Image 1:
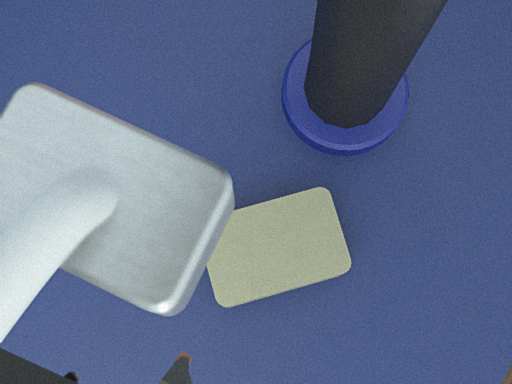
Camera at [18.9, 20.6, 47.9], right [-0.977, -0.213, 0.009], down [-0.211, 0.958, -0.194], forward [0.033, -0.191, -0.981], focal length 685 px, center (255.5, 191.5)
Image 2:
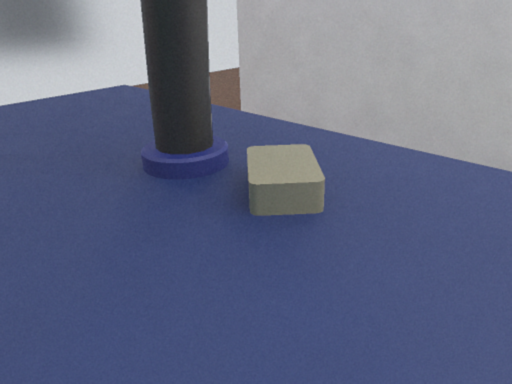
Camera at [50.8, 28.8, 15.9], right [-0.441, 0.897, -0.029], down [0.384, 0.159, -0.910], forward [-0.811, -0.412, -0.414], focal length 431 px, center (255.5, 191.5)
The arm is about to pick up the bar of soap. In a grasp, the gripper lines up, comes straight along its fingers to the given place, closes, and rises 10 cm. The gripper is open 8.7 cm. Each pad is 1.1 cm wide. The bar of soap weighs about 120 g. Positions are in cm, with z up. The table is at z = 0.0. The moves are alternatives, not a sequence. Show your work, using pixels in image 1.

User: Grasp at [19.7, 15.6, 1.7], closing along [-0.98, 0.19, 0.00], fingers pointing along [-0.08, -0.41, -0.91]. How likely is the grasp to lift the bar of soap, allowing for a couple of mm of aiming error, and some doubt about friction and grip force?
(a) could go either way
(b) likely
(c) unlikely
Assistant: Open fingertips: [194, 226] and [312, 277]
Their height above the table: 1.7 cm
Way in: a finger hits the bar of soap at [312, 281].
Answer: c

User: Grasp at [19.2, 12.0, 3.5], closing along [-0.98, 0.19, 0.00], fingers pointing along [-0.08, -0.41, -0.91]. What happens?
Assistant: Open fingertips: [213, 171] and [334, 223]
Their height above the table: 3.5 cm
Way in: clear.
Between the pads: nothing. They close 0.6 cm short of it.
Answer: The fingers miss it, and close on air.
